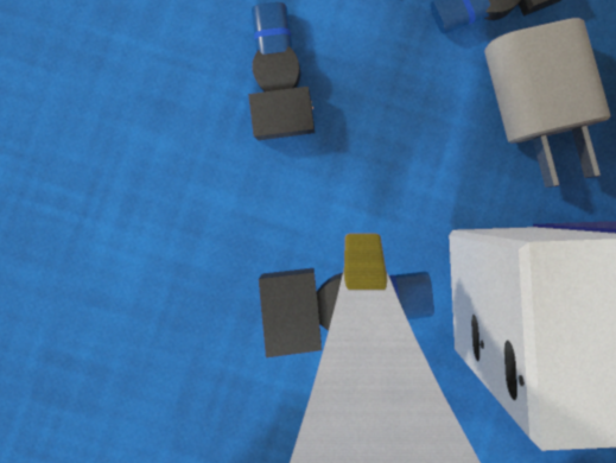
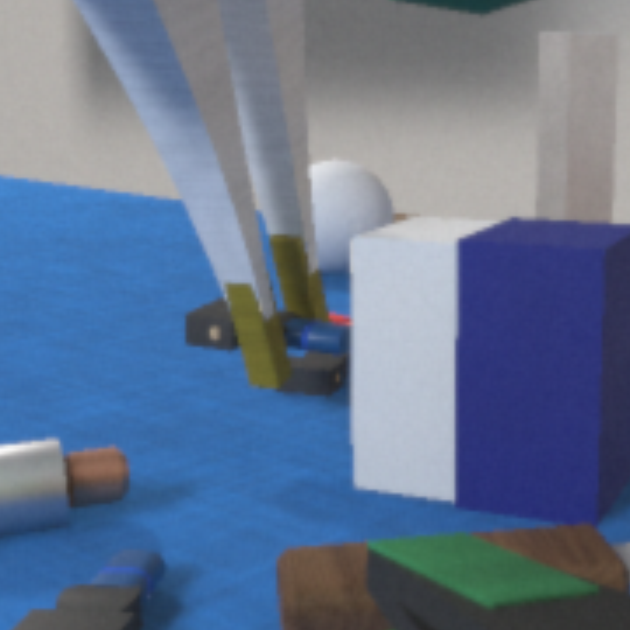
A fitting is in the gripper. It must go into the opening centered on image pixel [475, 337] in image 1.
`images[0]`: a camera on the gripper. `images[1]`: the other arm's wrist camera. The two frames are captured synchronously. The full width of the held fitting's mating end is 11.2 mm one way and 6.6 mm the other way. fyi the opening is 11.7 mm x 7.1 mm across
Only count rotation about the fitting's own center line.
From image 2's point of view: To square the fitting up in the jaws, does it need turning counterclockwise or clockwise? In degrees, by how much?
16.7 degrees counterclockwise
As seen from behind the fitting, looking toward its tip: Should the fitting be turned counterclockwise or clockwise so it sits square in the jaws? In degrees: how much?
16.7 degrees clockwise
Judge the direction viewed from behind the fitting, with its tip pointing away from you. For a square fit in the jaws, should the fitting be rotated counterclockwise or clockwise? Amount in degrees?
16.7 degrees clockwise
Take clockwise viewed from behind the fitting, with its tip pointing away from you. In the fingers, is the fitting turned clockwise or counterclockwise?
counterclockwise
